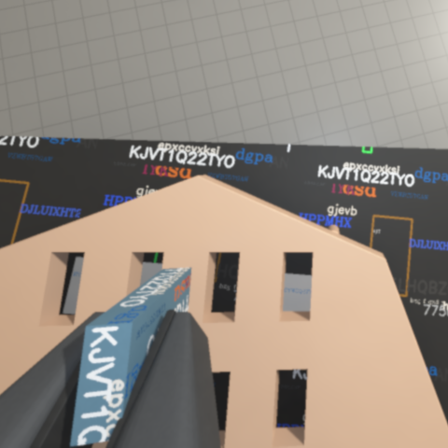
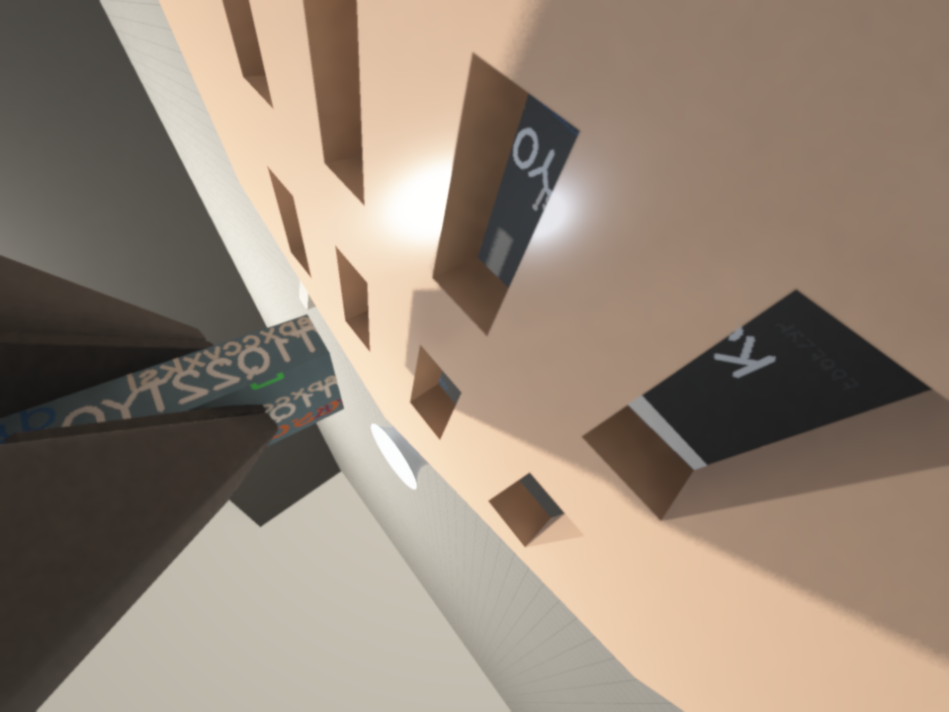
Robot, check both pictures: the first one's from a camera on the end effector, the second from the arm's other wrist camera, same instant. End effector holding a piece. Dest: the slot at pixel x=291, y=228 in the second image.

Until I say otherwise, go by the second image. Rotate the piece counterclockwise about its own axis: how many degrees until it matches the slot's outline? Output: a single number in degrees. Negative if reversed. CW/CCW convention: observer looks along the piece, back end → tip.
-1

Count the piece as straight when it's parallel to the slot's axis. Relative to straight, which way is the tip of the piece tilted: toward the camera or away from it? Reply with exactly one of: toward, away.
toward

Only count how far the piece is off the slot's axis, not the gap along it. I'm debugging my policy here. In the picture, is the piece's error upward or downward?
Downward

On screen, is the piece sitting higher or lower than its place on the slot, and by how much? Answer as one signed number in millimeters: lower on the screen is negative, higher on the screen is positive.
-26.2 mm

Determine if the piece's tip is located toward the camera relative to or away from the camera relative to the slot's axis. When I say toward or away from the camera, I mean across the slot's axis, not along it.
Toward

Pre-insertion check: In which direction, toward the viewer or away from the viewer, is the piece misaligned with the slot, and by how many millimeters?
Toward the viewer, 23.7 mm

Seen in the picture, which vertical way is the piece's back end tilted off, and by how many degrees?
Up, 4°

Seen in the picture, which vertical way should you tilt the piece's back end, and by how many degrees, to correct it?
Down, 4°

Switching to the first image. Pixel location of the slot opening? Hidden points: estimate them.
x=296, y=286

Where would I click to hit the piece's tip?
x=174, y=303

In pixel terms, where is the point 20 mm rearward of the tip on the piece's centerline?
x=144, y=336

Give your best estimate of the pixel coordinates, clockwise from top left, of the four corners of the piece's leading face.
x=163, y=268, x=191, y=267, x=185, y=338, x=156, y=341

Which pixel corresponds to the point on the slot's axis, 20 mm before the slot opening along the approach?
x=289, y=311

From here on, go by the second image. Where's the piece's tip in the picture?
x=328, y=366

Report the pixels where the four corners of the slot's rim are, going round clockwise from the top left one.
x=266, y=165, x=293, y=196, x=311, y=279, x=290, y=252

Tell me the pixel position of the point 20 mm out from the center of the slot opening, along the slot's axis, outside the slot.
x=187, y=257

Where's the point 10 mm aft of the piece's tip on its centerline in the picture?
x=266, y=392

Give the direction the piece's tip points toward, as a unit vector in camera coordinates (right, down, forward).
[0.79, -0.40, 0.46]

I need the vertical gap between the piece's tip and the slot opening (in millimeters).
11.3

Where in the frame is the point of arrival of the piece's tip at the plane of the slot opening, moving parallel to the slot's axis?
x=383, y=338

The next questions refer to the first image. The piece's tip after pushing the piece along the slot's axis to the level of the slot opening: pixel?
x=190, y=289

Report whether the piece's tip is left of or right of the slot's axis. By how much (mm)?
35.3 mm left

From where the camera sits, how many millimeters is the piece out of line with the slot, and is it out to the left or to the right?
35.3 mm, to the left
